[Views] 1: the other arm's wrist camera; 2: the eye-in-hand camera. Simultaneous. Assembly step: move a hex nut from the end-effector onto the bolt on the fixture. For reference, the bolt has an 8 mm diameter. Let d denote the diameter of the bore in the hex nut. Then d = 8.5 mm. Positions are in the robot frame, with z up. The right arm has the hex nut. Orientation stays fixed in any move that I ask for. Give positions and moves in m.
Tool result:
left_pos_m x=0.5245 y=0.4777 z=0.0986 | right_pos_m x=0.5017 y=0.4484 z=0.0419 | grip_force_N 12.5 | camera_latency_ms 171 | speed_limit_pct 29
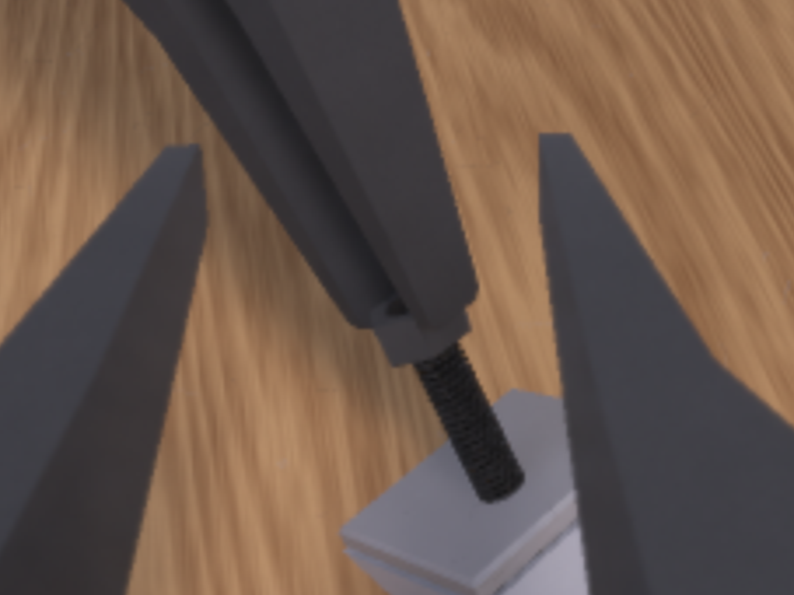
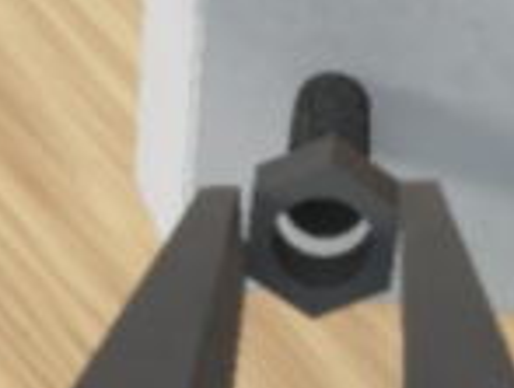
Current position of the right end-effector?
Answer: x=0.5017 y=0.4484 z=0.0419
